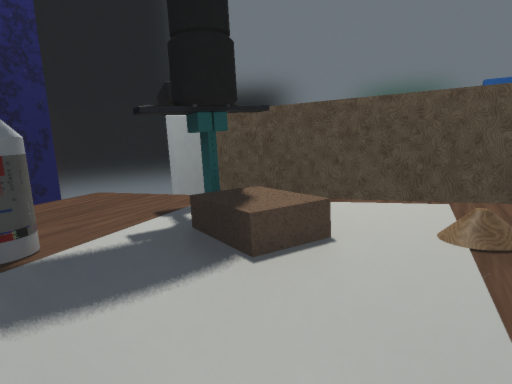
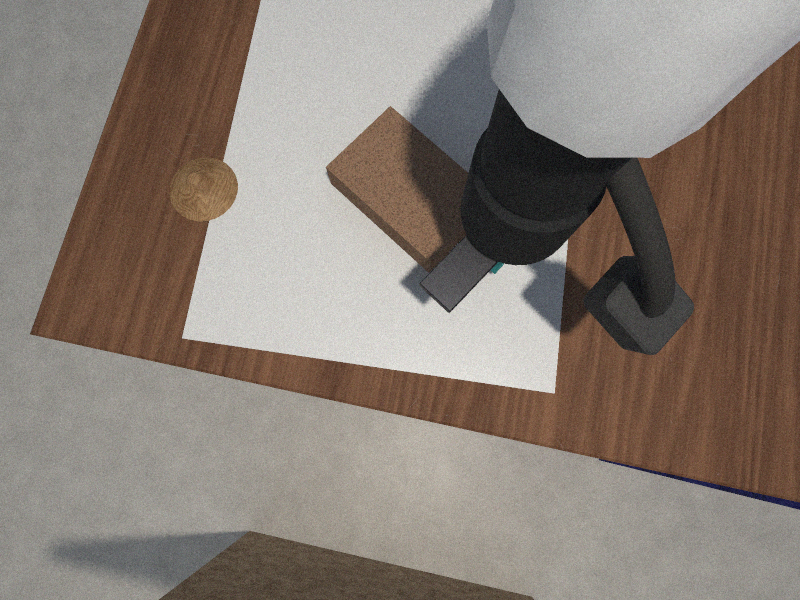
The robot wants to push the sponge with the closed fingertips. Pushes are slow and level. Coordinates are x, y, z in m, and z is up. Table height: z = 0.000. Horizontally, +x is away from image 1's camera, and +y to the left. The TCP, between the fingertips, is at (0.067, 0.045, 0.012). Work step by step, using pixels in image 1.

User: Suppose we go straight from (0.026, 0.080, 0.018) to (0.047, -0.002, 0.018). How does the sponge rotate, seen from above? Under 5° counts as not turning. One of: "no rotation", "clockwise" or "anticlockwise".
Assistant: Center of mass: (254, 214)
Path: (169, 208) to (258, 199)
Looking along the push, its line passes 0.048 m left of the center of mass.
Pushing on the left turns it clockwise.
Answer: clockwise
